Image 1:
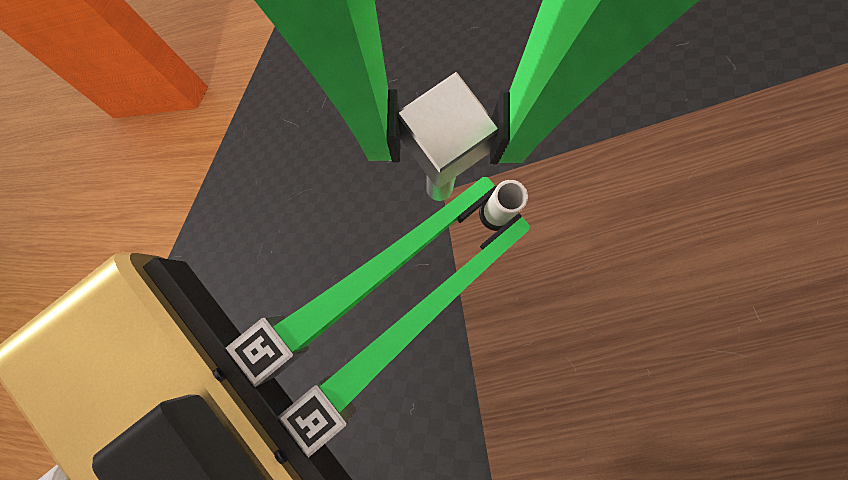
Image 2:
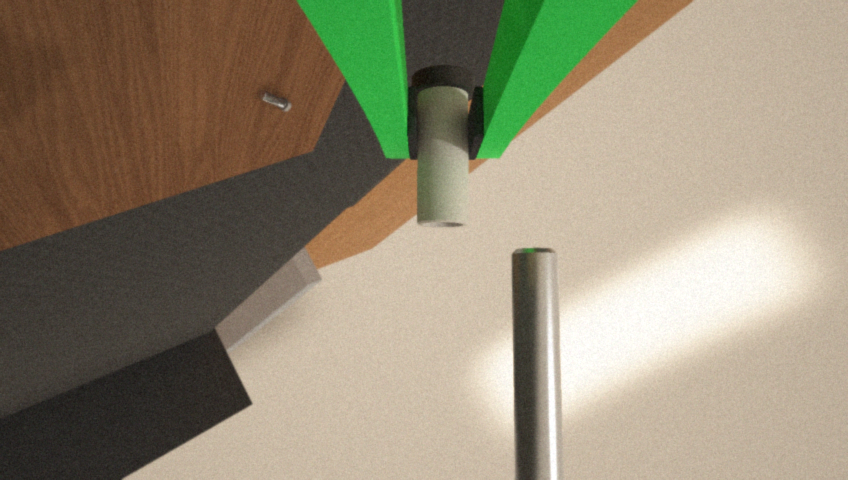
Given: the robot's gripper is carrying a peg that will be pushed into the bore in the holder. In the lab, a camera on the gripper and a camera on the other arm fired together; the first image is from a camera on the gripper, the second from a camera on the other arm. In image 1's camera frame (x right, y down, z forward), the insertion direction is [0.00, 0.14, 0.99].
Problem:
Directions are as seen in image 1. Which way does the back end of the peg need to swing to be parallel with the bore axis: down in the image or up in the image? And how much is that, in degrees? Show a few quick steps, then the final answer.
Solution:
Tip at [439, 188]
50 mm back along its center line: [445, 140]
If it were straight, that would be at [445, 140]
The difference has a component of 0.0 px up in the image
At about 4.22 px/mm, that's 0.0 / 4.22 = 0.0 mm
Its back end leans asin(0.0 / 50) = 0° that way
So: 0 degrees
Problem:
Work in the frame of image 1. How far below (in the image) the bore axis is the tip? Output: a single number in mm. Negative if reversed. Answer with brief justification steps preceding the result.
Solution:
Tip at [439, 188], bore at [511, 196]
Gap along the axis ≈ 6.7 mm
Pushed straight in, it lands at [438, 192]
Its miss has a component of 3.4 px up in the image
Scale that way ≈ 2.9 px/mm
Offset = 3.4 / 2.9 = 1.2 mm
So: -1.2
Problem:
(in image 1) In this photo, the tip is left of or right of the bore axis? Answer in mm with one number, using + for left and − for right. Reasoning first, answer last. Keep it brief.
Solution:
Tip at [439, 188], bore at [511, 196]
Gap along the axis ≈ 6.7 mm
Pushed straight in, it lands at [438, 192]
Its miss has a component of 72.2 px left
Scale that way ≈ 2.96 px/mm
Offset = 72.2 / 2.96 = 24.4 mm
So: 24.4
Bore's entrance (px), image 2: [442, 224]
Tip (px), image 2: [534, 249]
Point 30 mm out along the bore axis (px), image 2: [442, 362]
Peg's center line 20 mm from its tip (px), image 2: [536, 358]
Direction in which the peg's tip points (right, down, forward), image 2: [0.01, -0.99, 0.12]
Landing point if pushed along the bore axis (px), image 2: [533, 213]
